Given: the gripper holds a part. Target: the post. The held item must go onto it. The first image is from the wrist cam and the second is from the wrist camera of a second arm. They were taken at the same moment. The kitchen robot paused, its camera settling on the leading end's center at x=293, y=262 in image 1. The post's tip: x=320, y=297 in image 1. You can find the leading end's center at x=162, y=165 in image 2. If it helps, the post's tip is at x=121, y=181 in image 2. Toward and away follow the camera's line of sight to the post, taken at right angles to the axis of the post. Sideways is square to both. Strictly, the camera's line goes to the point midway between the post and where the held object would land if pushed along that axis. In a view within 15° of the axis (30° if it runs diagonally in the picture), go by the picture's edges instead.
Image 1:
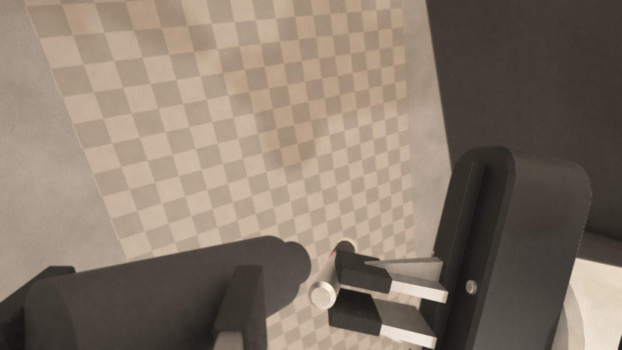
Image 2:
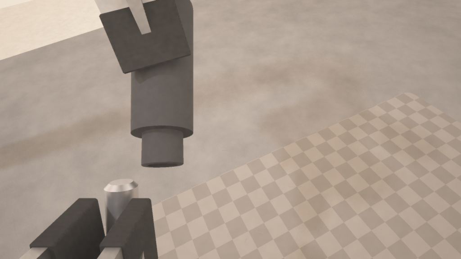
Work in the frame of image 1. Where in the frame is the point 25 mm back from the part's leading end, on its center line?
x=246, y=281

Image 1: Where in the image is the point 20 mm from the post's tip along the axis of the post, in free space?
x=308, y=320

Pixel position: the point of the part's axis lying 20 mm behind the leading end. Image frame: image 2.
x=163, y=118

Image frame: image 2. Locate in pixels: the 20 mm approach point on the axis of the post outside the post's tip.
x=118, y=124

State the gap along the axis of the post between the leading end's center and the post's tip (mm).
2.9

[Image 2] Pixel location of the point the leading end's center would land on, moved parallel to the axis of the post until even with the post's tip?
x=163, y=172

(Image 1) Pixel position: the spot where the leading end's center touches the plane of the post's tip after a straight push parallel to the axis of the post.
x=295, y=260

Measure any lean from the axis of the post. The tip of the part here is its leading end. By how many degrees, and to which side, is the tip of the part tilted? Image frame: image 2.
3.2° to the left

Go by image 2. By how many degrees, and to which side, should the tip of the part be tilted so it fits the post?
3.2° to the right

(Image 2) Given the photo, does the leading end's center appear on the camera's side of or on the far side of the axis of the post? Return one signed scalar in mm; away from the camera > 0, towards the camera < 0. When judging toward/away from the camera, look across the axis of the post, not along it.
+7.9

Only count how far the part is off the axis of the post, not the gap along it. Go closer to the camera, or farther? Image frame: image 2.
Closer.

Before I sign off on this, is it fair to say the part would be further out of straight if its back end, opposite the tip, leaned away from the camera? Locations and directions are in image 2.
Yes

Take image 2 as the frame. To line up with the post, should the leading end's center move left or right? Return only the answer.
left

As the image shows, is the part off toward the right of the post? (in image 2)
Yes
